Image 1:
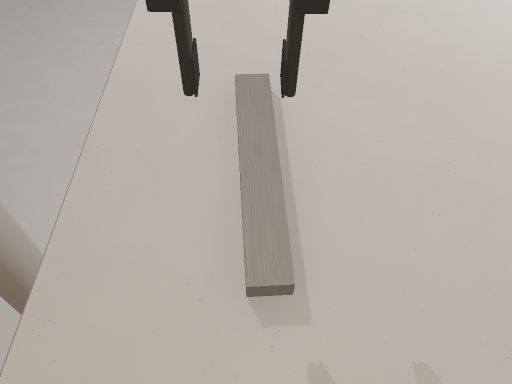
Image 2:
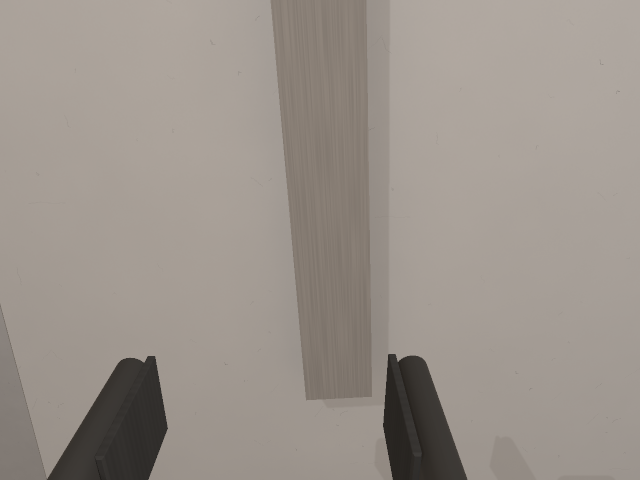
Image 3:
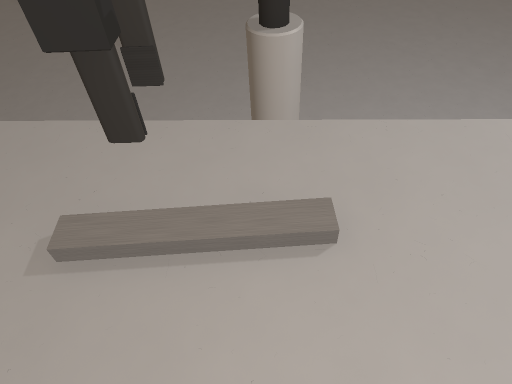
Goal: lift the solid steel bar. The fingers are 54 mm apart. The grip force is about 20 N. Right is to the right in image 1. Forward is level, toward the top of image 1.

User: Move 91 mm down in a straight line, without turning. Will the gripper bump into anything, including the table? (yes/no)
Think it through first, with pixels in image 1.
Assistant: Path of the gripper's tip: [239, 86] to [241, 172]
Height above the table: 120 mm to 29 mm
Nothing is in the way.
Answer: no
